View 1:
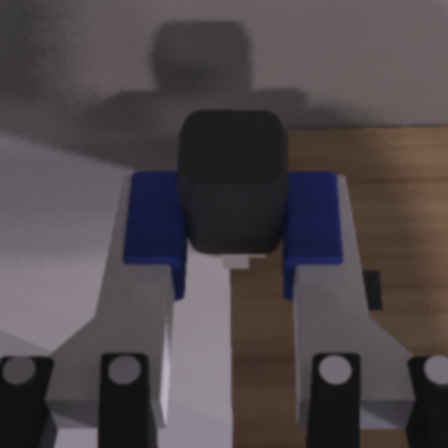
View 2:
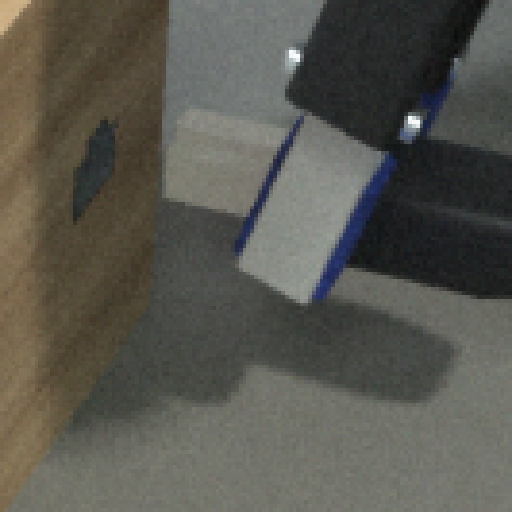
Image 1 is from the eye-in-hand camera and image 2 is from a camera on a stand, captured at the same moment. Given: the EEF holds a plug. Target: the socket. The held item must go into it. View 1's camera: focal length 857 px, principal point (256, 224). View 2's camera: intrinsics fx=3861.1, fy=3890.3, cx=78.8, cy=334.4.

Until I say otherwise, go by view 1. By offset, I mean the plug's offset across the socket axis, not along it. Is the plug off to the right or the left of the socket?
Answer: It's off to the left.
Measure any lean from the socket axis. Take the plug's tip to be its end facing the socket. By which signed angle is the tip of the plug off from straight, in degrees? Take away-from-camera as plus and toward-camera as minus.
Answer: +3°
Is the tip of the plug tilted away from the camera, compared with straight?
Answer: Yes
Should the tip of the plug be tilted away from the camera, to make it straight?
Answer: No
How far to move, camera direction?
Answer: 6.0 mm toward the camera.
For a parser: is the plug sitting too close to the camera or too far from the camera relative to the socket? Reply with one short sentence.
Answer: It is too far from the camera.
